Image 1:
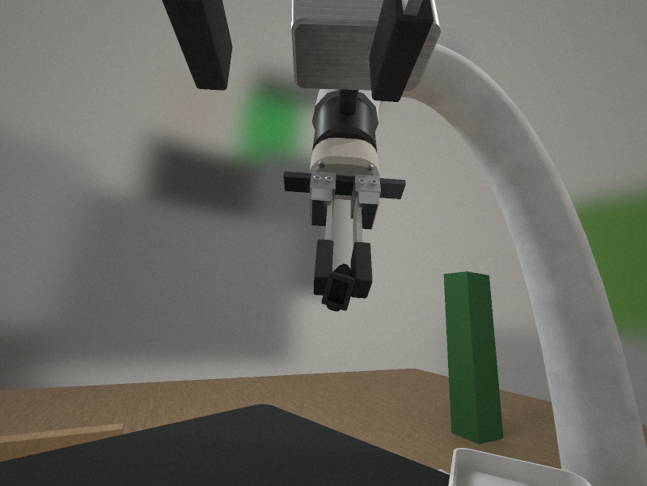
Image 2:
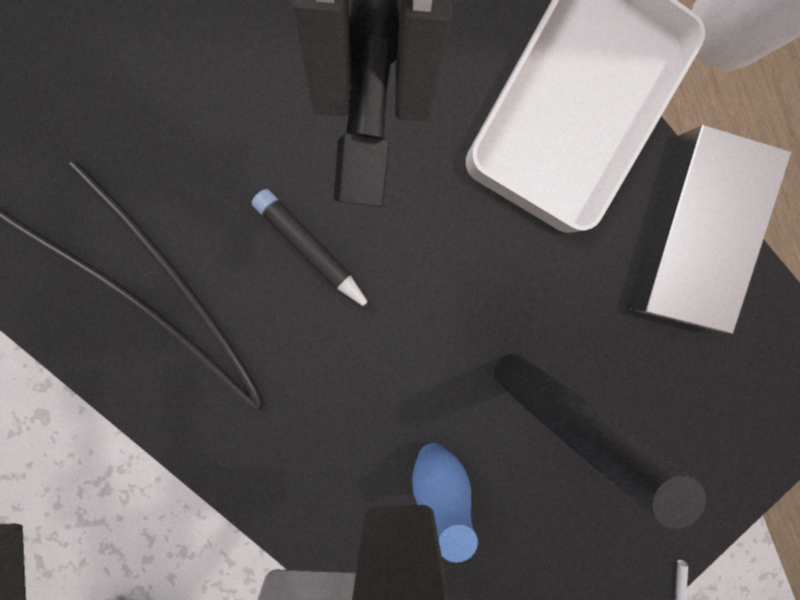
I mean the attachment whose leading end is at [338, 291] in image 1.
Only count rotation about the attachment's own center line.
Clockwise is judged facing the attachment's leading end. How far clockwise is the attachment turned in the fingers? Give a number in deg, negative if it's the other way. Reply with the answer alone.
+12
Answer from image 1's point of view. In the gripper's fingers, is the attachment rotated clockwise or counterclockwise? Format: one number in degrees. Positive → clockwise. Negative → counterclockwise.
+12
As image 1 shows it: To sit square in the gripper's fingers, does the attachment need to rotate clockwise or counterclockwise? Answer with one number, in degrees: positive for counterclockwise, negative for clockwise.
+12
